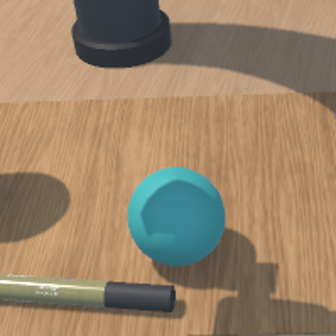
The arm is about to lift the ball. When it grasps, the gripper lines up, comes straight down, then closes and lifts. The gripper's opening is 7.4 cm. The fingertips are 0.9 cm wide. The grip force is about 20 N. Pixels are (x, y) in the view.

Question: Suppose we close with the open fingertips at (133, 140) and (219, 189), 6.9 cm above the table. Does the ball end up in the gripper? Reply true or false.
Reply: false
